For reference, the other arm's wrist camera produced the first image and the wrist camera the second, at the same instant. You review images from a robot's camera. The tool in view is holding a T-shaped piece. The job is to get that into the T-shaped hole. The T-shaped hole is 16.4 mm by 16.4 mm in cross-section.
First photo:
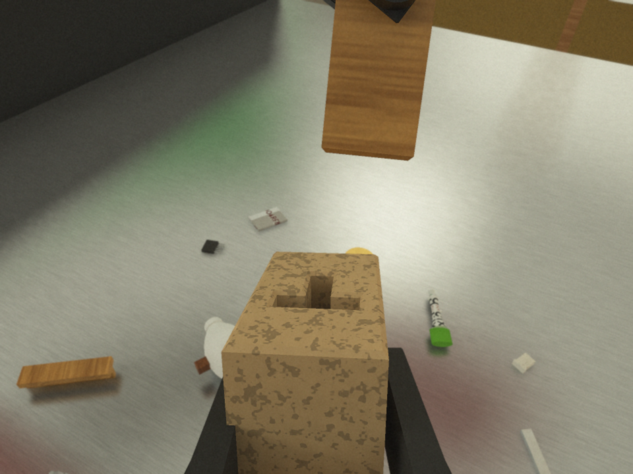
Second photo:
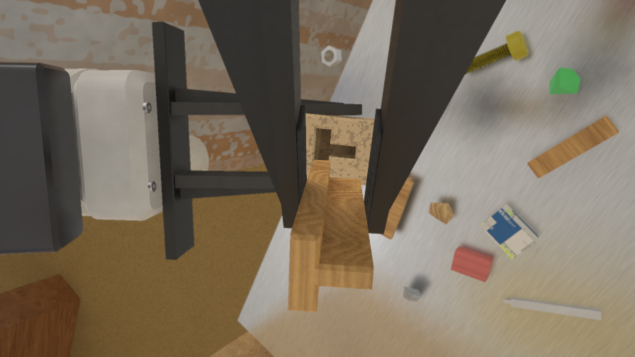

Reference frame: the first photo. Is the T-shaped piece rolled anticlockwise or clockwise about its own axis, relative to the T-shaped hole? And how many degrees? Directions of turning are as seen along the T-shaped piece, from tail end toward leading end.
Anticlockwise, 2°
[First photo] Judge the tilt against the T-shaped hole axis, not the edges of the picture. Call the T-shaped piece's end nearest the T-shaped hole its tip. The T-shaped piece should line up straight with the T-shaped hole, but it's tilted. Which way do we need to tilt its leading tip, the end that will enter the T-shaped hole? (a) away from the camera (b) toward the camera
a
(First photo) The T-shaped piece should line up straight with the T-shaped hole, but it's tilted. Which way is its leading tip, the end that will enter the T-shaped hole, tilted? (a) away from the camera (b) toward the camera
b
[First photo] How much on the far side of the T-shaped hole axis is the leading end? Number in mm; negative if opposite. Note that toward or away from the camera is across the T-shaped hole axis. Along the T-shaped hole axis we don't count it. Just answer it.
3.9
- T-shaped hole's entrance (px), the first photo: (319, 288)
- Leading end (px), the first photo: (364, 155)
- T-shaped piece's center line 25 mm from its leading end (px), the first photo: (381, 15)
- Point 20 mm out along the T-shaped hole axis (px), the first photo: (318, 190)
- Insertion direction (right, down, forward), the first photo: [0.00, 0.95, 0.30]
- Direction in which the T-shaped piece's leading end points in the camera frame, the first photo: [-0.10, 0.97, 0.20]
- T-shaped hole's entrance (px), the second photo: (334, 150)
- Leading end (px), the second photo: (336, 183)
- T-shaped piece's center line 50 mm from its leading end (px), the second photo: (332, 241)
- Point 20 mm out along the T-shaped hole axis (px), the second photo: (328, 155)
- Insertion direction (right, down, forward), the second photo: [0.15, -0.15, 0.98]
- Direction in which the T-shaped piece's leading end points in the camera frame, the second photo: [0.06, -0.25, 0.97]
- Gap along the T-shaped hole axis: 26.1 mm
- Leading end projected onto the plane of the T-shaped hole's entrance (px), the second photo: (343, 172)
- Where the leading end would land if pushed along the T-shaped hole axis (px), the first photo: (361, 281)
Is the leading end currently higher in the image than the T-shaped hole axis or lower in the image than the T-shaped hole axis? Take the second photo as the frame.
Lower
